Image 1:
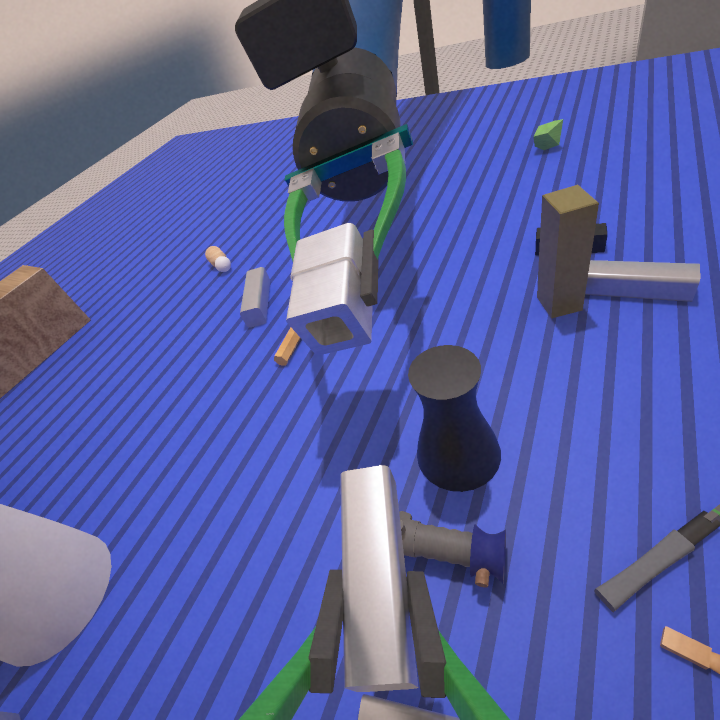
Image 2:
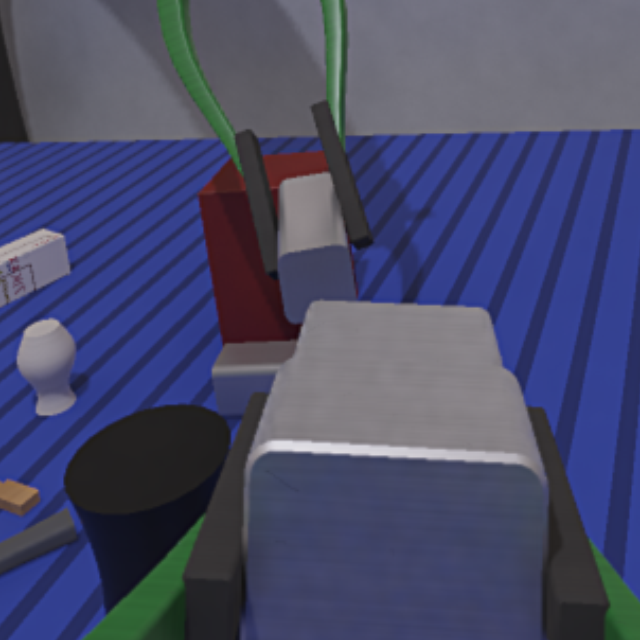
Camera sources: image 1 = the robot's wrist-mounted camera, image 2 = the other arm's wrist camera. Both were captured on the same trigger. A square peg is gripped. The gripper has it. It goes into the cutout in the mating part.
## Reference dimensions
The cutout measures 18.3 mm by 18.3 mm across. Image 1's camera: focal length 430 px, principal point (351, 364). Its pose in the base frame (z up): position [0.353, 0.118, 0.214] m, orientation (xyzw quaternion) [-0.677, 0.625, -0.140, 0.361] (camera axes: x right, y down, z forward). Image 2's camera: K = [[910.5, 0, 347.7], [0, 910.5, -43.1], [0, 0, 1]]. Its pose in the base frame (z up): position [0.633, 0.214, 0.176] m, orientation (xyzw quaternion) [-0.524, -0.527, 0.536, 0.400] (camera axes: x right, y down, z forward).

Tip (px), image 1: (368, 479)
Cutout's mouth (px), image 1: (329, 331)
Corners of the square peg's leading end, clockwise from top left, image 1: (338, 472), (388, 464), (397, 486), (351, 493)
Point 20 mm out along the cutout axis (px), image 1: (326, 367)
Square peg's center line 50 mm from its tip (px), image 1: (379, 639)
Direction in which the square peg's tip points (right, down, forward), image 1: [-0.03, -0.75, 0.66]
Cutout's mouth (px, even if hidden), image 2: (396, 397)
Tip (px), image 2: (317, 284)
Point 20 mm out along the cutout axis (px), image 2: (397, 350)
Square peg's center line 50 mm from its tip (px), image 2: (311, 215)
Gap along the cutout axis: 71.0 mm
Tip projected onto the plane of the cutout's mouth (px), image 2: (277, 418)
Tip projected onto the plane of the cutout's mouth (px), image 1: (373, 327)
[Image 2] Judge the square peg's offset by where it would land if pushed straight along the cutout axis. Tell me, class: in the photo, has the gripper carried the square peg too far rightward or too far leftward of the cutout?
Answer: It has carried it too far leftward.
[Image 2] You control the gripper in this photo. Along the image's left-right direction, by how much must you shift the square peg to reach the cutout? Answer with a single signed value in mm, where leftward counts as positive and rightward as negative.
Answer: -19.2 mm
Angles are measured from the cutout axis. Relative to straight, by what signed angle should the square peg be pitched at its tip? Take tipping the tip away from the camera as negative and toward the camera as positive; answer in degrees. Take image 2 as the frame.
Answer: +4°
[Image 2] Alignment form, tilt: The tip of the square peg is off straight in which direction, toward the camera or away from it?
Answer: The tip is off straight by 4° away from the camera.
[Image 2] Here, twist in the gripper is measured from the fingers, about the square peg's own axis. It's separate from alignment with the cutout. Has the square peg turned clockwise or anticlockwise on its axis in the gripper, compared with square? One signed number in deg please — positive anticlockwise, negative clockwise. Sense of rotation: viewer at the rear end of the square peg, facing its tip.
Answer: +12
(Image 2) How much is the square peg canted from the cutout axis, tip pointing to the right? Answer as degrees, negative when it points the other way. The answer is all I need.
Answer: +8
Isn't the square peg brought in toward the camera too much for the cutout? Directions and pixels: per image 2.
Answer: No
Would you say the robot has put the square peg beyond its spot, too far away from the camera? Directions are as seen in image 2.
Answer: Yes
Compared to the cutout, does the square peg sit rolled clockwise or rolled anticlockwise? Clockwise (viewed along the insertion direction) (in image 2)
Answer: Clockwise
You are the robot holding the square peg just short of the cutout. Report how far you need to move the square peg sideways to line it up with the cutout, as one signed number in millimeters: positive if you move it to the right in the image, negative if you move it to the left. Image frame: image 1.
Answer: -19.9 mm
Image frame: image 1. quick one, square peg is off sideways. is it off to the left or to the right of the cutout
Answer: to the right
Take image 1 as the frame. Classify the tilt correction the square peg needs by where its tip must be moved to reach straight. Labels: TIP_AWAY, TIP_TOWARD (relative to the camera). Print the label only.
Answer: TIP_TOWARD
